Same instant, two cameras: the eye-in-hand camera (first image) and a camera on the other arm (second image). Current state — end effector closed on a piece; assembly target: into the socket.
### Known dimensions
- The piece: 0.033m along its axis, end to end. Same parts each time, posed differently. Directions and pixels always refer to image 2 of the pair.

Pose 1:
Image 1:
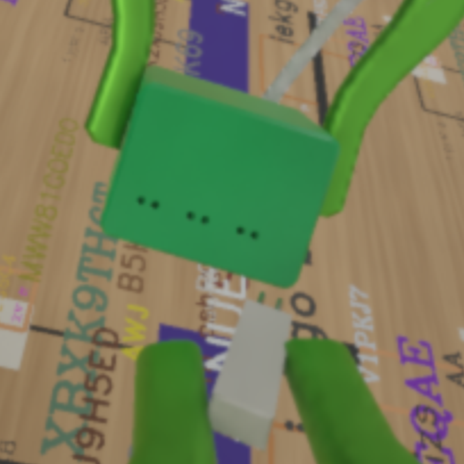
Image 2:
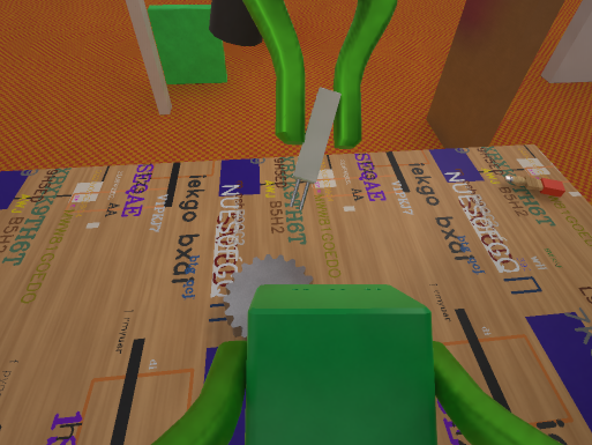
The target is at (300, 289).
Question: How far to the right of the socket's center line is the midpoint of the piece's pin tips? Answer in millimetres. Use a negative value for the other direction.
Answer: -1
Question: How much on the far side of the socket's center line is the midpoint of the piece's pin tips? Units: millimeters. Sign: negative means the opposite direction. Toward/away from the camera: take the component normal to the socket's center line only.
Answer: 2
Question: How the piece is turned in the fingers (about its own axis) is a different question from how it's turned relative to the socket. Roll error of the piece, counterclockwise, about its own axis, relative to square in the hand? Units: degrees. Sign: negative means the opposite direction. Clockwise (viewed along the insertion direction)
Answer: -16
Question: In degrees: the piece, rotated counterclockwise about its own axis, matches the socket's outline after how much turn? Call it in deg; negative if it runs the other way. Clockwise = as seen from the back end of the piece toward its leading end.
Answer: -3
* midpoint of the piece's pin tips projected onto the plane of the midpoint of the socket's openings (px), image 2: (295, 287)

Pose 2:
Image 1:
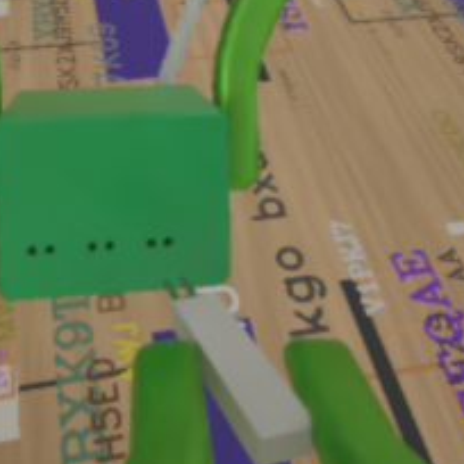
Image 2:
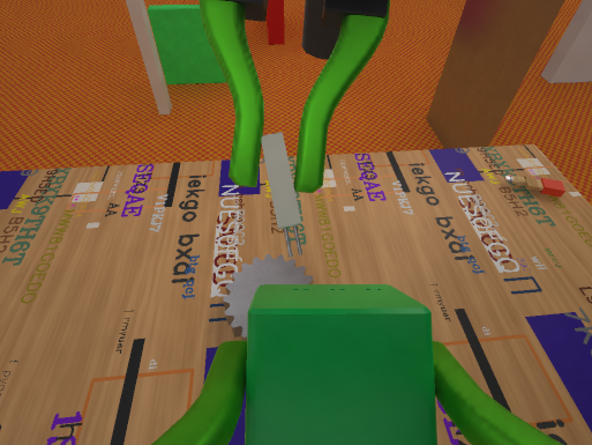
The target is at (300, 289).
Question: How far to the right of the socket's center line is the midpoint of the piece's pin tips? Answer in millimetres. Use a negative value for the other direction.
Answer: -1
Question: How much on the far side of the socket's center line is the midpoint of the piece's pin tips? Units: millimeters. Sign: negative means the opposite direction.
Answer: 3
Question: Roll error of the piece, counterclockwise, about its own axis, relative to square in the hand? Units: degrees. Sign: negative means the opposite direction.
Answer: -1
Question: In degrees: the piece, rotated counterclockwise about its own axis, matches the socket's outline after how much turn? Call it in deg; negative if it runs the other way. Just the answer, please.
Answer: 1
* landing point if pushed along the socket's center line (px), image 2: (295, 287)

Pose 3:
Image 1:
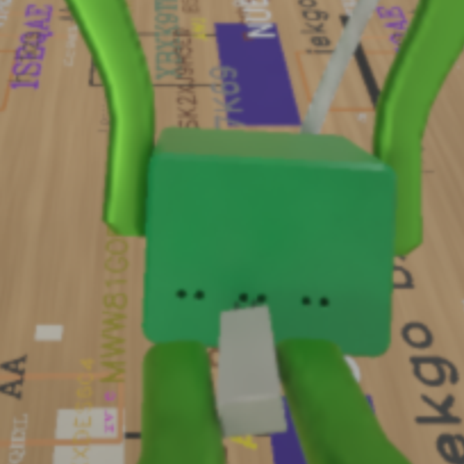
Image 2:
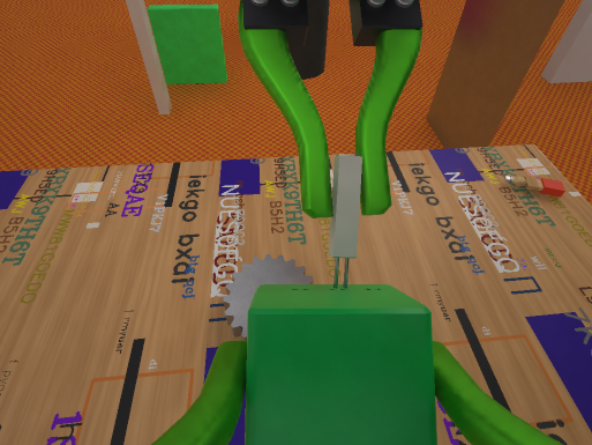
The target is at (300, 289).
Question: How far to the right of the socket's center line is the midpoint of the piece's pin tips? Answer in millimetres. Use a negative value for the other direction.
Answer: 10
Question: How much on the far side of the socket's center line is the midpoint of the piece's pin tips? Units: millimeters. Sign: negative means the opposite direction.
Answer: 2
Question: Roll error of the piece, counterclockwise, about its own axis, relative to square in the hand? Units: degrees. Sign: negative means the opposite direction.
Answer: 9
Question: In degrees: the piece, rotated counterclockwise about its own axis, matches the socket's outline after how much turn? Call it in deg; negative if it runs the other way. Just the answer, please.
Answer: -12
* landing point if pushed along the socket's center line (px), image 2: (340, 288)

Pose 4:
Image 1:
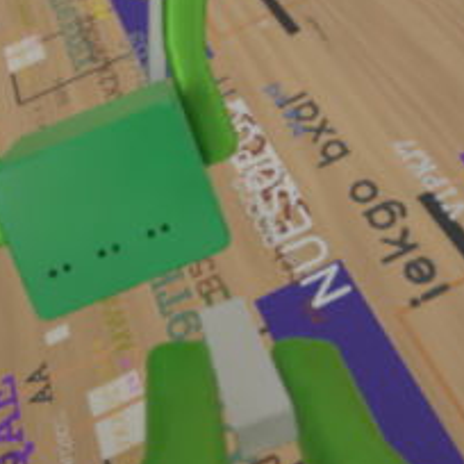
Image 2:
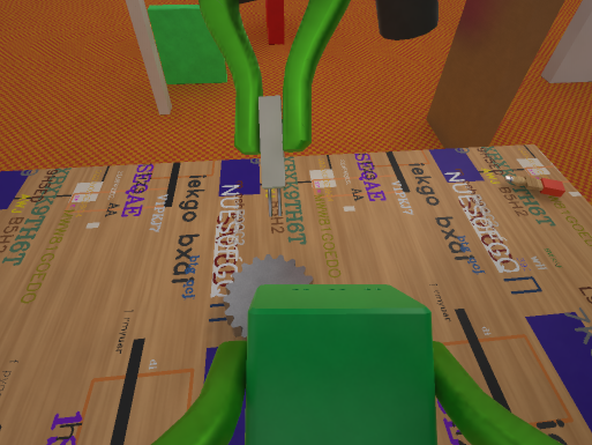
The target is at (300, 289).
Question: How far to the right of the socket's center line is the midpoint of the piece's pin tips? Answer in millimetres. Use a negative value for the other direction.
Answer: -7
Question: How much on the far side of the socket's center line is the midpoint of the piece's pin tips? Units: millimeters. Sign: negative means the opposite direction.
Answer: 5
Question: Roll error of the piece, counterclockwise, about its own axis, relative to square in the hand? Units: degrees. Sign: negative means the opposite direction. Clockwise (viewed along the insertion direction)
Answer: 18
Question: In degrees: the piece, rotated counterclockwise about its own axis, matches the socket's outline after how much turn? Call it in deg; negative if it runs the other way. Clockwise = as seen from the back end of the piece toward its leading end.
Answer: 4
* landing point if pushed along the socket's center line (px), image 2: (274, 285)
